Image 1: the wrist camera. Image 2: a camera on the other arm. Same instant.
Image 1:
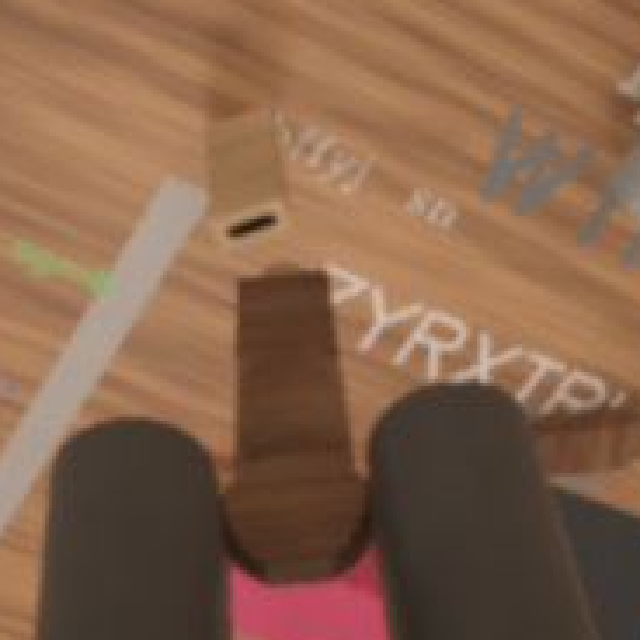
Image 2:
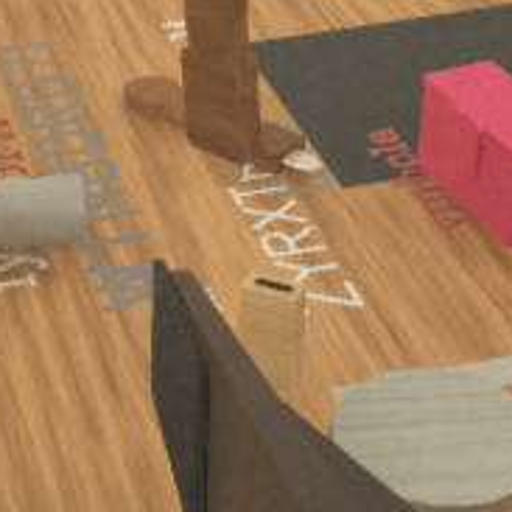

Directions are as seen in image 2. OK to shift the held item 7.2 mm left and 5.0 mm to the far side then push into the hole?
No. That move goes the wrong way. Swing the held item's rear end 4° right and 8° to the far side, pivoting on its leading end. Twist it 14° counterclockwise, as seen from its rear end. Move the held item 7.2 mm right and 5.0 mm to the far side. Then guide it straight in.
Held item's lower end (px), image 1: (282, 264)
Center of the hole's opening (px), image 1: (252, 225)
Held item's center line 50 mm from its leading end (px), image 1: (298, 558)
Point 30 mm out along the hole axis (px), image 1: (267, 382)
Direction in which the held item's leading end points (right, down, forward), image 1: [0.05, -0.34, 0.94]
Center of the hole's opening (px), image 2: (273, 285)
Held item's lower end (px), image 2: (227, 185)
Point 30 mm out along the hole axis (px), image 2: (280, 114)
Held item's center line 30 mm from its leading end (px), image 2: (215, 10)
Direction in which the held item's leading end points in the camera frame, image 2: [0.14, 0.72, 0.68]
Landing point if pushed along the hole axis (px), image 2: (225, 302)
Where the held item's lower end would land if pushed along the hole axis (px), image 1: (269, 163)
